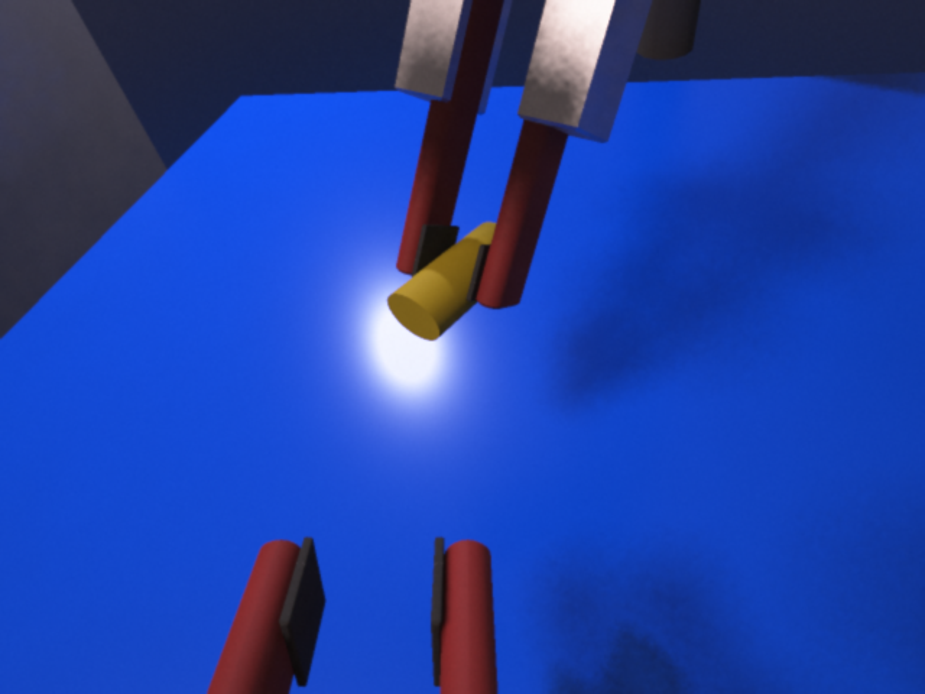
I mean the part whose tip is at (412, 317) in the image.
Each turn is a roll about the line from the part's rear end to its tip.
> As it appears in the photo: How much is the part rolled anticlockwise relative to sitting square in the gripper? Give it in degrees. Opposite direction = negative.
-15
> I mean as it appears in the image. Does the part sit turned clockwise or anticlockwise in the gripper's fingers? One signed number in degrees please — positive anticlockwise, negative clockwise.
-15
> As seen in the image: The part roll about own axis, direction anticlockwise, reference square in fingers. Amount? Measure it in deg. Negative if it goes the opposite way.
-15
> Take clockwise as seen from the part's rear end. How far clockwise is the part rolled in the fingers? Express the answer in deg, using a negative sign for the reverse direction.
-15
